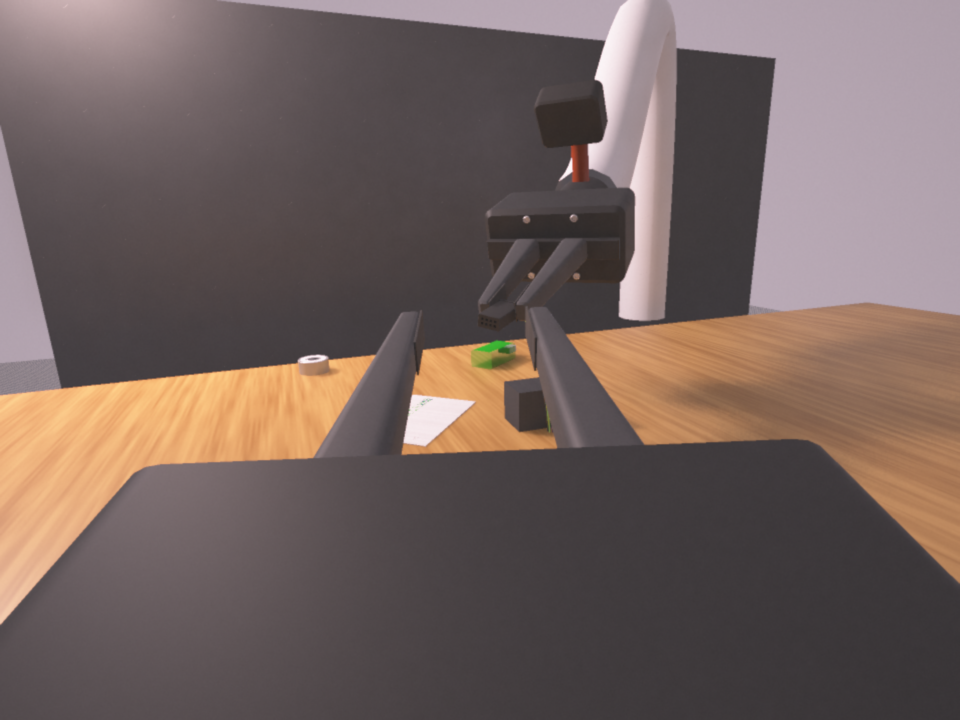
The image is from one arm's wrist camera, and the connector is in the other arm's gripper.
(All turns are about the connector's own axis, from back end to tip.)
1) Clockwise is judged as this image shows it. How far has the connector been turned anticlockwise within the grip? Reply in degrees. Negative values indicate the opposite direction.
-9.6

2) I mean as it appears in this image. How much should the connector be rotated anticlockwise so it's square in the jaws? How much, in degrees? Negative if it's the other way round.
9.6
